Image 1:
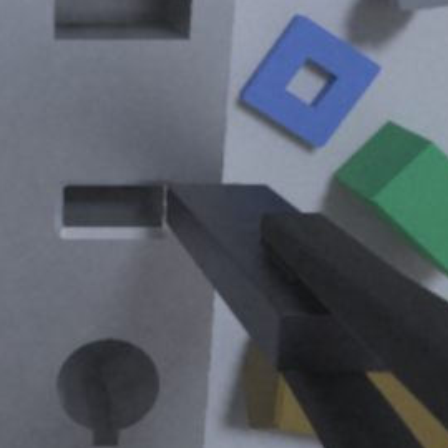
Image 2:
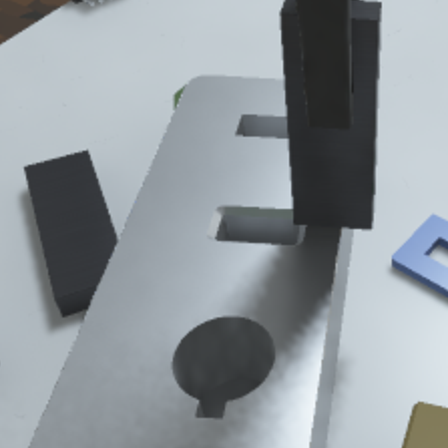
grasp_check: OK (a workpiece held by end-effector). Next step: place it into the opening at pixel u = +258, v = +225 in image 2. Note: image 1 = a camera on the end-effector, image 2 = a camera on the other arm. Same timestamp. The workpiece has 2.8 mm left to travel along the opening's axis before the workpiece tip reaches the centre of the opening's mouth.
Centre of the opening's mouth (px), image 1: (114, 209)
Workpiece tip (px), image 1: (215, 203)
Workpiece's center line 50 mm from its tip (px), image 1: (306, 295)
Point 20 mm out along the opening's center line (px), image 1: (131, 243)
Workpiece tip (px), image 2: (334, 216)
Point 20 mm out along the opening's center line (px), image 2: (251, 174)
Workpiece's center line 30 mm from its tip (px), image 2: (333, 134)
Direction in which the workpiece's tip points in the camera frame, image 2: [-0.06, 0.74, 0.67]
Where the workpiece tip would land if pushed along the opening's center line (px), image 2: (334, 223)
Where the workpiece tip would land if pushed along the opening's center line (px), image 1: (211, 199)
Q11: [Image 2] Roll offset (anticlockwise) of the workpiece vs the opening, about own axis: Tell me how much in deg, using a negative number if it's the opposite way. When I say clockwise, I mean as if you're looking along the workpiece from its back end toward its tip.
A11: -0.4
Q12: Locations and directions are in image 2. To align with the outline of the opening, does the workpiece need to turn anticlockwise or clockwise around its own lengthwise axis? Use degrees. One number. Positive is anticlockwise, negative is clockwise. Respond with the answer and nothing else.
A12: 0.4
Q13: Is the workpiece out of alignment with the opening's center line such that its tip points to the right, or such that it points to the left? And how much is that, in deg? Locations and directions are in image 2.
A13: Left, 1.0°
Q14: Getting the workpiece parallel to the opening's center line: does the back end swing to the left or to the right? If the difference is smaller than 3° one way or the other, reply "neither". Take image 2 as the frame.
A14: neither
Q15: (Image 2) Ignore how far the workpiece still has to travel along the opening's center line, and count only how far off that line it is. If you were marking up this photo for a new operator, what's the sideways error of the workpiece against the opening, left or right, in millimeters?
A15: Right, 22.1 mm
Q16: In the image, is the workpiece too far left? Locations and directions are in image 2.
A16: No
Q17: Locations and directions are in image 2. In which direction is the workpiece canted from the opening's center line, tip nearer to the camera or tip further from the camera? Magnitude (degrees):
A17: Nearer, 1.9°
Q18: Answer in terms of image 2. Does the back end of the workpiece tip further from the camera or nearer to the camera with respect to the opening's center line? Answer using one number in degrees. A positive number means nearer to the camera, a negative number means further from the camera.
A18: -1.9
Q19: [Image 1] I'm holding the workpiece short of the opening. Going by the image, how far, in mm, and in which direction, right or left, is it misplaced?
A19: 22.0 mm, right
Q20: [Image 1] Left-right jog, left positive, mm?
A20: 22.0 mm
